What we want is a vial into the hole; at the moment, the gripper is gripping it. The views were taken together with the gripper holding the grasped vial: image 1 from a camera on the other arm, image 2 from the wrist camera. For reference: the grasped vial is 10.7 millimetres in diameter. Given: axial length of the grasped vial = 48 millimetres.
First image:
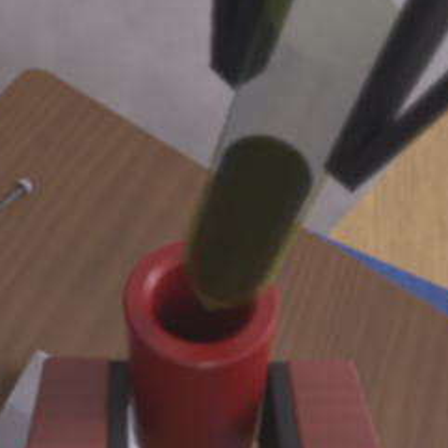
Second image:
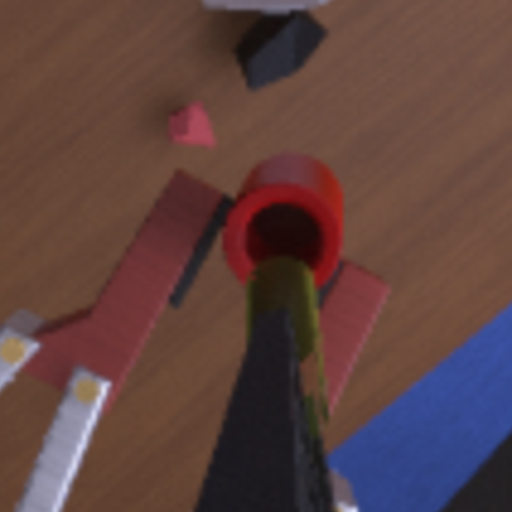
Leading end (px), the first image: [210, 300]
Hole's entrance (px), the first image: [200, 297]
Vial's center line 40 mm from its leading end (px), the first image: [304, 83]
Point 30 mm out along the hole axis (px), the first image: [209, 126]
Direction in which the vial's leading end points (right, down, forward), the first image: [-0.12, 0.55, 0.83]
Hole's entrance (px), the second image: [281, 241]
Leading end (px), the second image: [279, 262]
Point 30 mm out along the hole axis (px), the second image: [270, 287]
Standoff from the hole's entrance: 3.1 mm
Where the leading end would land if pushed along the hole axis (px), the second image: [280, 258]
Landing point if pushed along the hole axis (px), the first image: [209, 314]
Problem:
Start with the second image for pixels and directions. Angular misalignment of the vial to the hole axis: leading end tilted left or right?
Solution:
Left
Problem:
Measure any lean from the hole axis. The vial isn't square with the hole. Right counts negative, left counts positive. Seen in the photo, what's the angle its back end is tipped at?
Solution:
-4°
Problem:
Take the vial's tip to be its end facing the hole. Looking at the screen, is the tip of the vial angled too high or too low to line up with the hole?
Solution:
Too high
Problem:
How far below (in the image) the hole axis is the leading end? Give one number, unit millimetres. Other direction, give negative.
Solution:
2.8
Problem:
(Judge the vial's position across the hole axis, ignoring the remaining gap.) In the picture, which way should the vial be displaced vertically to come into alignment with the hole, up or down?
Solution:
Up
